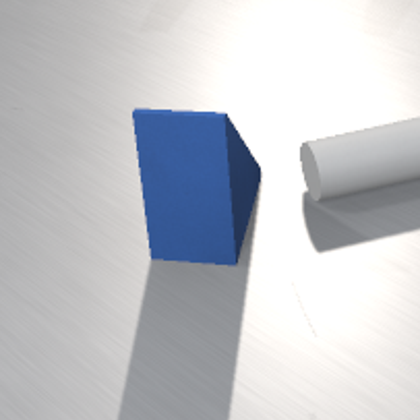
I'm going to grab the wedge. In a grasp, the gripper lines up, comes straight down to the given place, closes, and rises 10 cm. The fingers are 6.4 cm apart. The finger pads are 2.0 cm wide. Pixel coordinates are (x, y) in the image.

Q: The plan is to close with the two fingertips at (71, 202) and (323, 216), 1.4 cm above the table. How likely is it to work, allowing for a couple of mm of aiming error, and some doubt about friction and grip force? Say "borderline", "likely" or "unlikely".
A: likely
